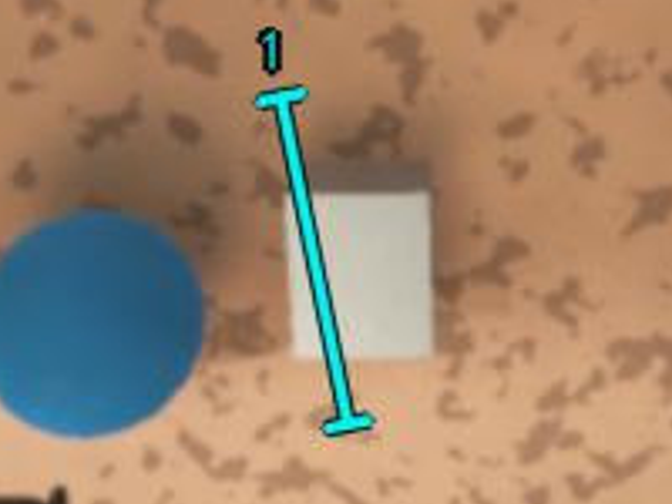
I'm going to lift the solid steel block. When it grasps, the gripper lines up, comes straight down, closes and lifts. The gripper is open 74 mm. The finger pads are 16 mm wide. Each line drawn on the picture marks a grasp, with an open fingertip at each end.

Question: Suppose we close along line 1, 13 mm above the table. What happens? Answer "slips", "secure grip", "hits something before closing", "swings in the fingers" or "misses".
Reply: secure grip
